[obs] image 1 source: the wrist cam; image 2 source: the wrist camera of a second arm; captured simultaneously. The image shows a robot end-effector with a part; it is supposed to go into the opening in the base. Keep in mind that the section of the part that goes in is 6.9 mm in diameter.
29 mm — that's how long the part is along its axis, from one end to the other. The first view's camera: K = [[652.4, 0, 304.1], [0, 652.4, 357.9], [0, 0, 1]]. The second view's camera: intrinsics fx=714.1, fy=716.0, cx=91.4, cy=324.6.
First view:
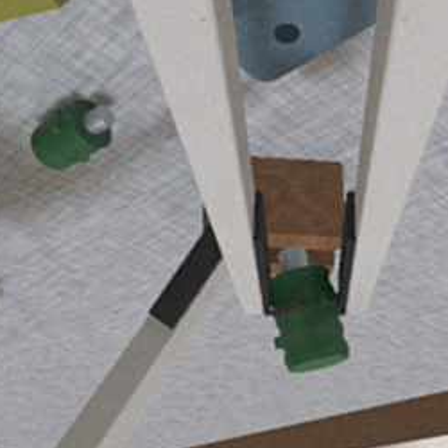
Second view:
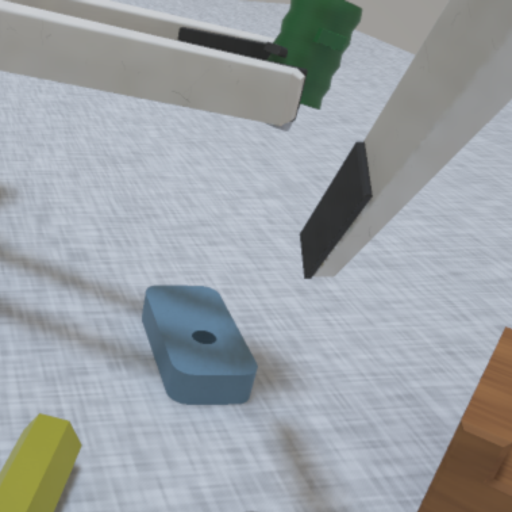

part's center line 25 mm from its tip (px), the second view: (322, 17)
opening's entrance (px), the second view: (204, 337)

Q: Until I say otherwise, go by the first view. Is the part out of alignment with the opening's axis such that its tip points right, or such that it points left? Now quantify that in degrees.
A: left, 12 degrees

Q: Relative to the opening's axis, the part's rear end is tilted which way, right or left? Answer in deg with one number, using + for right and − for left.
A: 12
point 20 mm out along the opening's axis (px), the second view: (217, 276)
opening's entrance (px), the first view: (287, 33)
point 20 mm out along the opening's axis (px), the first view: (288, 93)
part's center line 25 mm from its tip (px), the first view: (314, 347)
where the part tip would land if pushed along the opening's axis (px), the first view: (288, 51)
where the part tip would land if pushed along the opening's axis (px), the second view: (224, 344)
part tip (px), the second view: (275, 126)

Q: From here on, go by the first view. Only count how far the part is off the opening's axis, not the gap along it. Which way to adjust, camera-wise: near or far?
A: Near.
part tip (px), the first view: (291, 251)

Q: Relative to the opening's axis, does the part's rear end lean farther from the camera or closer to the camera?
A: farther

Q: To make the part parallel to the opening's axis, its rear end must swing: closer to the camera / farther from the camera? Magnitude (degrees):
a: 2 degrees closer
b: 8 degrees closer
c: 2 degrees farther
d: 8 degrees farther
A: b

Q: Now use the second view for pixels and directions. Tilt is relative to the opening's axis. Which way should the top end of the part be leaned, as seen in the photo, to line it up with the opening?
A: Left
